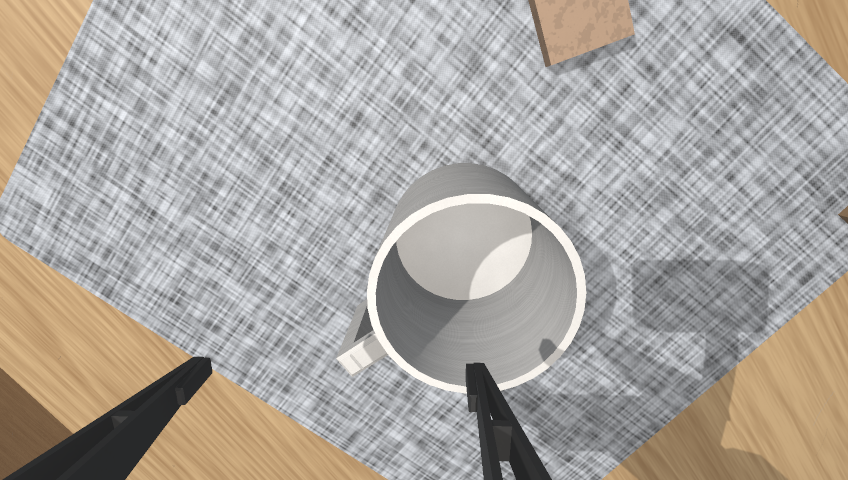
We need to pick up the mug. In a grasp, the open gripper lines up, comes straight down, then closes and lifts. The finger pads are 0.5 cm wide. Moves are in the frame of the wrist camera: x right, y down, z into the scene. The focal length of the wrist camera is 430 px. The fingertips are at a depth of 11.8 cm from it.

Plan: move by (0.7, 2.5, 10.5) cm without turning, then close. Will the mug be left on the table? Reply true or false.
true
